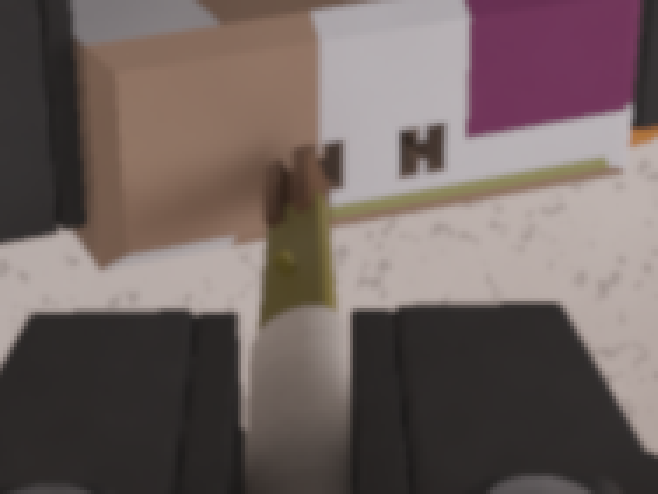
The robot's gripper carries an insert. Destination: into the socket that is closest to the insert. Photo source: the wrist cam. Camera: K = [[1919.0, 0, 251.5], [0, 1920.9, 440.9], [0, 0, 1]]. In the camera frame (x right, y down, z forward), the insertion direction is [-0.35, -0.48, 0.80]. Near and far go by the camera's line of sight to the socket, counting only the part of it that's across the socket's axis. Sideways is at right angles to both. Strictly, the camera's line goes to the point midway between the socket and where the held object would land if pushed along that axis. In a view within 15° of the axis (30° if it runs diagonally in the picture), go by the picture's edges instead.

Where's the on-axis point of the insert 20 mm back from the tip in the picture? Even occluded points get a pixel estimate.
x=297, y=277

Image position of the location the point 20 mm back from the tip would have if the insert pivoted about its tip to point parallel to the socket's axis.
x=403, y=278

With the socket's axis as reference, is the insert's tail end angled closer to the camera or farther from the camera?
closer

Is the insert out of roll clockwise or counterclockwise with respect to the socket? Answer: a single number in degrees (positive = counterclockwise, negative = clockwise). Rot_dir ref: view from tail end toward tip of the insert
29

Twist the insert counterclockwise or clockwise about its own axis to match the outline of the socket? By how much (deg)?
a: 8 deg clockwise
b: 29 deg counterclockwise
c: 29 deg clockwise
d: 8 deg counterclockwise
c

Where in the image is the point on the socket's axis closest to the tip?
x=328, y=177

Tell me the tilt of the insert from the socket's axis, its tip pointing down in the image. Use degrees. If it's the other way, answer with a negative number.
-15

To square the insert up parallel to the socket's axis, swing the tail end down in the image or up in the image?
up

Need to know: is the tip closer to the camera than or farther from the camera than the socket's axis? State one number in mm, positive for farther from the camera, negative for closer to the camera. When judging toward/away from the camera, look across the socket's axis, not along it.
-2.3

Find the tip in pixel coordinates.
x=297, y=173

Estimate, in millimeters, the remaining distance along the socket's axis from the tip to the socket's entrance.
1.9 mm

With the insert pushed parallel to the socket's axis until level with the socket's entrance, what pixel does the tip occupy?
x=289, y=164

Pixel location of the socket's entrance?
x=319, y=168

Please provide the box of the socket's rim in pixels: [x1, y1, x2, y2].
[295, 141, 343, 195]
